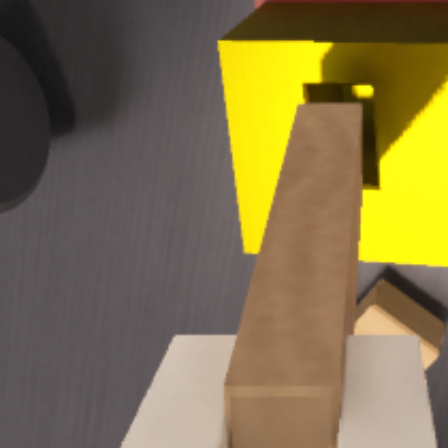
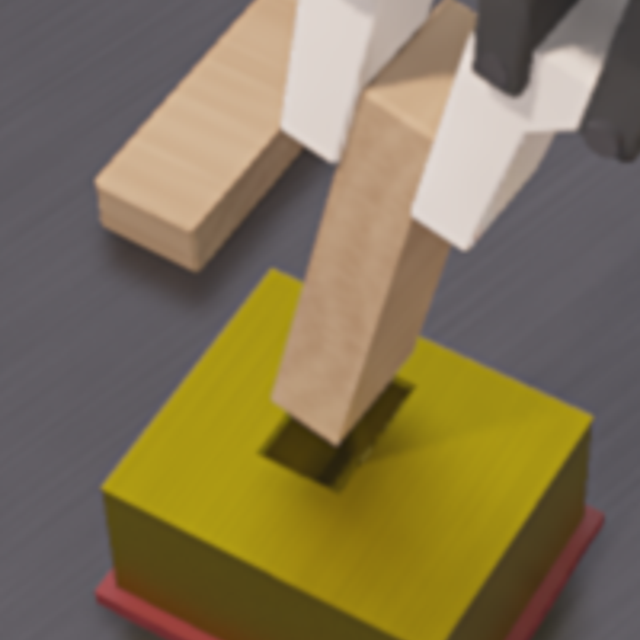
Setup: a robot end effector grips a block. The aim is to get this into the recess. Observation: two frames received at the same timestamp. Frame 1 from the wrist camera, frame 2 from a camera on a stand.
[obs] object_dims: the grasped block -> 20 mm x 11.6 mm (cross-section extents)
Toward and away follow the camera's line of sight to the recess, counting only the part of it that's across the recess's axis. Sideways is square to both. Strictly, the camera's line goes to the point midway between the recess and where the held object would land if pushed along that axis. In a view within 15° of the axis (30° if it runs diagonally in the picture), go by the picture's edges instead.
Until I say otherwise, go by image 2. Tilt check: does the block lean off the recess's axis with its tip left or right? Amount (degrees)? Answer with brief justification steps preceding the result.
Tip at (341, 378)
50 mm back along its center line: (403, 187)
If it were straight, that would be at (334, 154)
The difference has a component of 67.3 px right
At about 7.56 px/mm, that's 67.3 / 7.56 = 8.9 mm
Its rear end leans asin(8.9 / 50) = 10° that way, so its tip points left
Final answer: 10 deg left

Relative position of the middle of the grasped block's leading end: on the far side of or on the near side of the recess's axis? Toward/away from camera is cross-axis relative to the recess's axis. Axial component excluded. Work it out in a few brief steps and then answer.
Image 2: tip at (341, 378), recess at (337, 419)
Image 1: tip at (330, 151), recess at (342, 136)
Let g be the gap along the axis, d the offset away from image 2's camera, and s the offset to the right in image 2
s ≈ 0.9 mm
In image 2 it looks 6.0 mm out along the axis: 0.58 g + 0.81 d = 6.0
In image 1 it looks 3.4 mm out along the axis: 0.49 g - 0.37 d - 0.79 s = 3.4
Solving: g = 9.1 mm, d = 0.9 mm
Final answer: far side

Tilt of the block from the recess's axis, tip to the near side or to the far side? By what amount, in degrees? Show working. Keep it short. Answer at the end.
Tip at (341, 378)
50 mm back along its center line: (403, 187)
If it were straight, that would be at (334, 154)
The difference has a component of 30.1 px to the near side
At about 5.75 px/mm, that's 30.1 / 5.75 = 5.2 mm
Its rear end leans asin(5.2 / 50) = 6° that way, so its tip points to the far side
Final answer: 6 deg to the far side
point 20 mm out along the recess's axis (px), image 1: (313, 184)
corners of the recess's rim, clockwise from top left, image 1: (305, 85), (370, 87), (377, 187), (315, 184)
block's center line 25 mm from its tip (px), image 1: (321, 218)
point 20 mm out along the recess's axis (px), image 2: (334, 338)
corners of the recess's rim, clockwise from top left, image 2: (336, 352), (410, 386), (337, 489), (262, 452)
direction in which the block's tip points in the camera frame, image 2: [-0.16, 0.54, 0.82]
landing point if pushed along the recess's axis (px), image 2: (343, 414)
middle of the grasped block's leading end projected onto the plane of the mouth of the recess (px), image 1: (343, 131)

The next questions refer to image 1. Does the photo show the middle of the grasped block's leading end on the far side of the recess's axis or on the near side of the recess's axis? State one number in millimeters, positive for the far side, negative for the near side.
-1.2

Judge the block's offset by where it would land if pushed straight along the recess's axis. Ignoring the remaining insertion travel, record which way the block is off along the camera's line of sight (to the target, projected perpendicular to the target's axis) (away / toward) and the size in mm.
Toward, 1.2 mm
